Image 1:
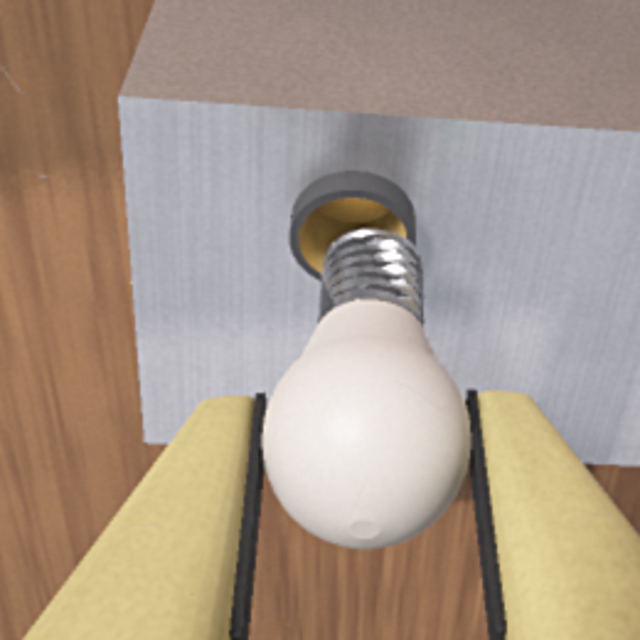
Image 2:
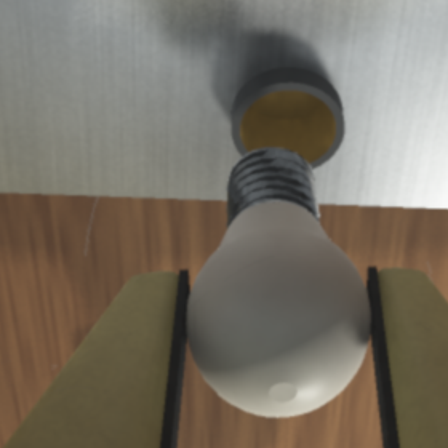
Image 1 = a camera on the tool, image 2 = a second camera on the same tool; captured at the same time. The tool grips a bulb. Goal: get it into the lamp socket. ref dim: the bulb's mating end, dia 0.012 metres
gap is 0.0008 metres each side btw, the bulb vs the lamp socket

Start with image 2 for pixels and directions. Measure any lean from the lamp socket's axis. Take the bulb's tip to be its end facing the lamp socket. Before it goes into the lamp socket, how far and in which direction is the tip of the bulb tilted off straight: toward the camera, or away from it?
1.8° away from the camera

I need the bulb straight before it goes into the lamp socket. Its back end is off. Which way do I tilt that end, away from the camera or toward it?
Away from the camera.

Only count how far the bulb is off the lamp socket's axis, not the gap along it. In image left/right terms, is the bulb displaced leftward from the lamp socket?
Yes

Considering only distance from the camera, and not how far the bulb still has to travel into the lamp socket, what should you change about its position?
Move it closer to the camera
